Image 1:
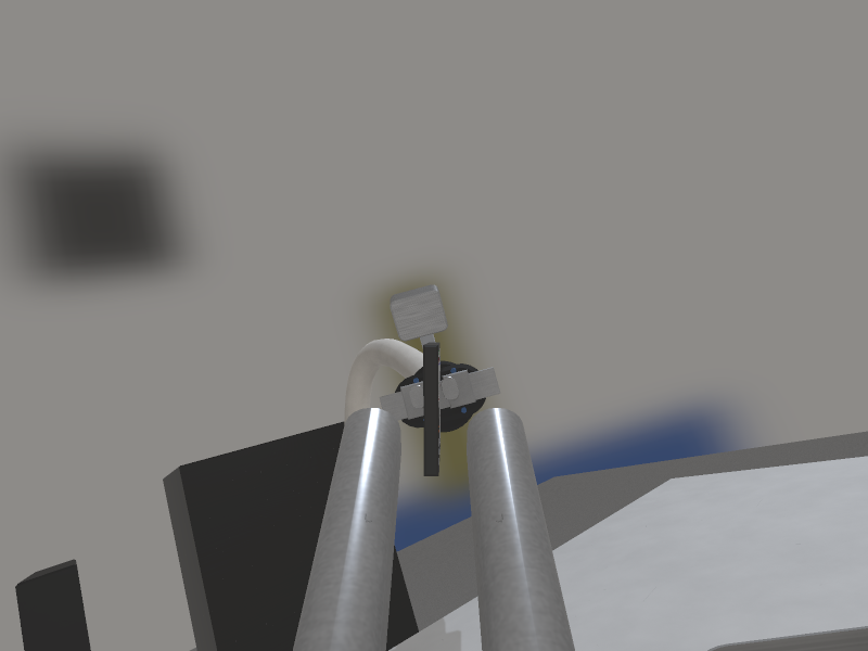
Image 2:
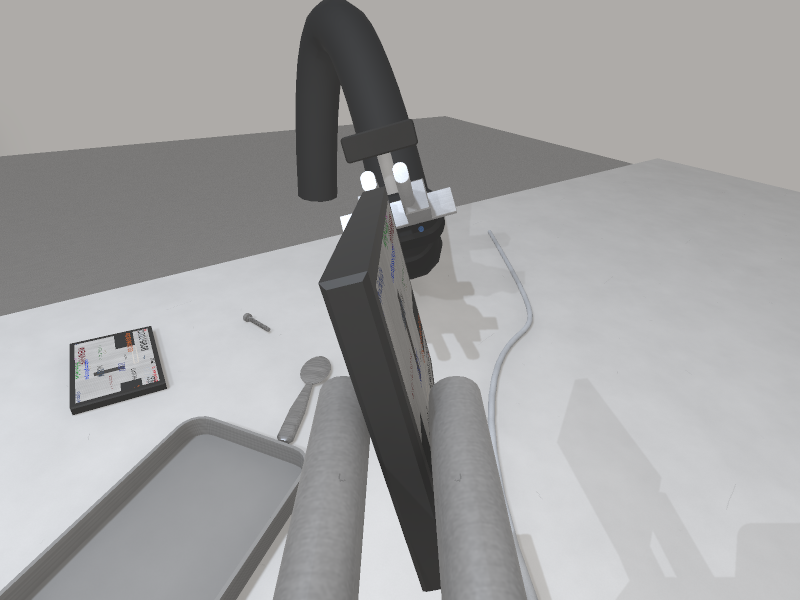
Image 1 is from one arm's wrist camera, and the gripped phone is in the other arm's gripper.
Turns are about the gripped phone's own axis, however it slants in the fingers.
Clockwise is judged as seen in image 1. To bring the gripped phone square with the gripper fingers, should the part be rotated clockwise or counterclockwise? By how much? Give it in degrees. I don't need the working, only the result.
15° counterclockwise
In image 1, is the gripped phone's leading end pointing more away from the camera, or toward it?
toward
